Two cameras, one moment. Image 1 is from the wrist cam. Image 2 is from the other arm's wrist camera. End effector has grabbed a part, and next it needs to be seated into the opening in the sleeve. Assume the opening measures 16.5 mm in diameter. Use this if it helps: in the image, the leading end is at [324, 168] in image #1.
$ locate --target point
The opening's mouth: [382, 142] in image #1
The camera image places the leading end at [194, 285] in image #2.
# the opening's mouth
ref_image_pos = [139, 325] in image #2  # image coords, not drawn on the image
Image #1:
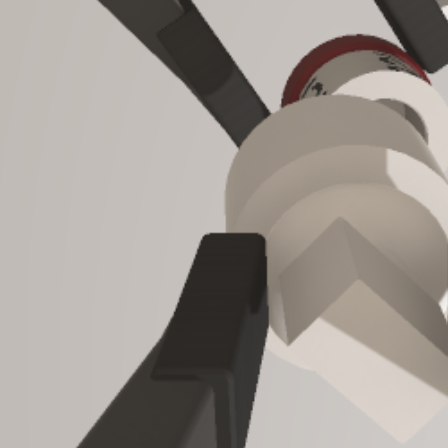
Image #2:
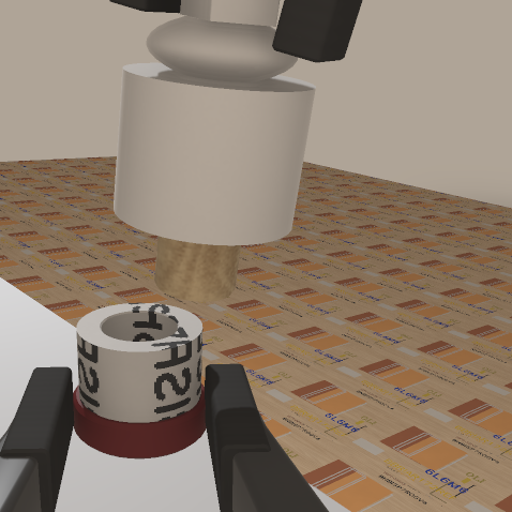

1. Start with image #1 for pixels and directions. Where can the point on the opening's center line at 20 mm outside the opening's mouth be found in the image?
[412, 179]

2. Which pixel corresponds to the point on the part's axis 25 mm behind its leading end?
[340, 222]

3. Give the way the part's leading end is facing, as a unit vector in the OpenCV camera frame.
[-0.12, -0.29, 0.95]

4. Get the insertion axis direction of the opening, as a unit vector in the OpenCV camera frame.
[-0.22, -0.29, 0.93]

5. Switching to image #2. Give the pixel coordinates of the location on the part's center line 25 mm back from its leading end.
[208, 162]

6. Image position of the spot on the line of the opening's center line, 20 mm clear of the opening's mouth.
[139, 235]

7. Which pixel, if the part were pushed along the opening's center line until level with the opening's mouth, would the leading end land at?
[193, 338]

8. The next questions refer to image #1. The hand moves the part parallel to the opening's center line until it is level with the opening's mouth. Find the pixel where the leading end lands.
[312, 147]

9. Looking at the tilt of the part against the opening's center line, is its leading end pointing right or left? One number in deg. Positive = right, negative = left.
6
